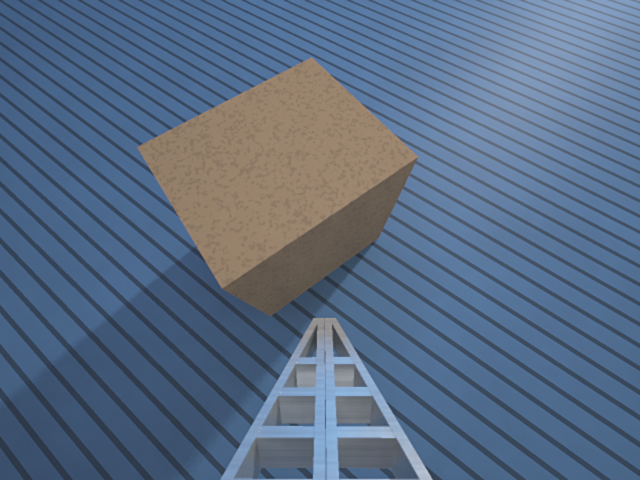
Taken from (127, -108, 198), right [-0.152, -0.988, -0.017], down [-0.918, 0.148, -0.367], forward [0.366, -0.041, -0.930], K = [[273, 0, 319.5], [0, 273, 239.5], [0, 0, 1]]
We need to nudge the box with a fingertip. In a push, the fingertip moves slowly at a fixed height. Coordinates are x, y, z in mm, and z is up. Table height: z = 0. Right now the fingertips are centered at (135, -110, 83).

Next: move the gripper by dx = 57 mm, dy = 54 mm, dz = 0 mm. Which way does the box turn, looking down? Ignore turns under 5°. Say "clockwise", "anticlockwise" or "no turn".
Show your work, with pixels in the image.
The push goes from (324, 328) to (191, 220).
In the image, it goes mostly left.
The center of mass is at (288, 203). Projected to the push's height, it's at (279, 170).
The push's line passes below the center of mass.
Pushing left, below the center of mass, turns it clockwise.
Answer: clockwise

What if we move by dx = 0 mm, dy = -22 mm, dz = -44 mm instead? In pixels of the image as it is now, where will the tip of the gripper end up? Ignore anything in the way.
(363, 327)
